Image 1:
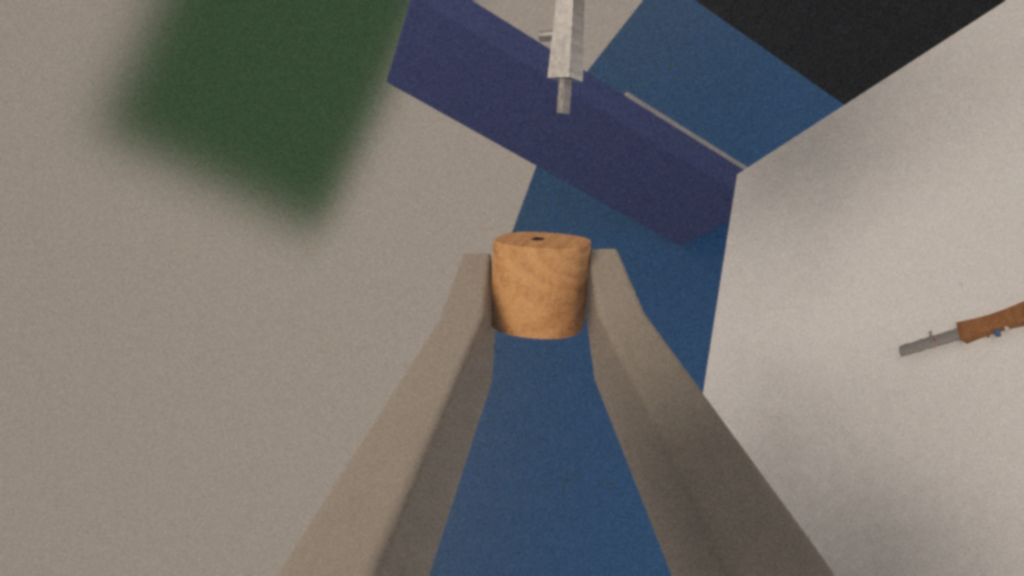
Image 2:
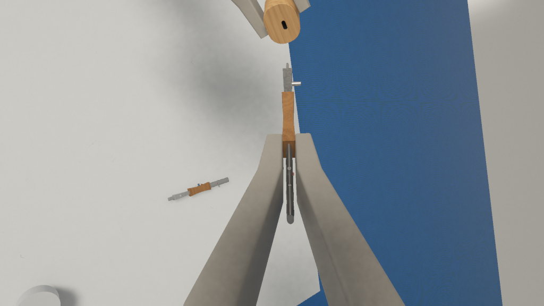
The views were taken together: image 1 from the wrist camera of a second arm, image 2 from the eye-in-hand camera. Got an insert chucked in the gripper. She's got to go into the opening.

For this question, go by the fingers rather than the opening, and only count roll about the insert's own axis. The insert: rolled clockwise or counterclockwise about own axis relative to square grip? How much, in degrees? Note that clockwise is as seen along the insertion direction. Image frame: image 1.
0°
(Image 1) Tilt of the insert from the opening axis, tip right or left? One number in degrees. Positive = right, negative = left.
0
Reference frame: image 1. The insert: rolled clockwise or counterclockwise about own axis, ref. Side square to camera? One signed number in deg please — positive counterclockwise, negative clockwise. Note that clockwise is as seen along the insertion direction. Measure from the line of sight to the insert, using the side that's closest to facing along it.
-27
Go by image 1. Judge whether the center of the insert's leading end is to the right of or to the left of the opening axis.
Right
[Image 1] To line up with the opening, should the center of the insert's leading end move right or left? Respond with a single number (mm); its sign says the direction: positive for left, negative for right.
3.3
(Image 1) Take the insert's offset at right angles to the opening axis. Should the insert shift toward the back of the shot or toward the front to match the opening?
Toward the front
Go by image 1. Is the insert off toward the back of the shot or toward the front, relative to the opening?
Toward the back
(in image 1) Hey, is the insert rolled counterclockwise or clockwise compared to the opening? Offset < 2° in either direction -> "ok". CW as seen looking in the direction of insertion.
Clockwise
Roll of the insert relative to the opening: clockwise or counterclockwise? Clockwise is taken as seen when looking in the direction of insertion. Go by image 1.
Clockwise
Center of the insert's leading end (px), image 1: (563, 113)
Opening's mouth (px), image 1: (538, 238)
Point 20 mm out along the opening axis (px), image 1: (544, 129)
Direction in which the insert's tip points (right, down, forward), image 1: [-0.05, 0.97, 0.23]
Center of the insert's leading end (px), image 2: (287, 66)
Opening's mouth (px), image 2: (284, 25)
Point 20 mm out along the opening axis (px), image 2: (284, 45)
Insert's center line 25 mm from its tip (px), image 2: (288, 99)
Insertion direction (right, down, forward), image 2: [0.02, -0.77, 0.64]
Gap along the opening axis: 23.5 mm
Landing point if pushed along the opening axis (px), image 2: (286, 41)
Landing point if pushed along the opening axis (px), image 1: (555, 233)
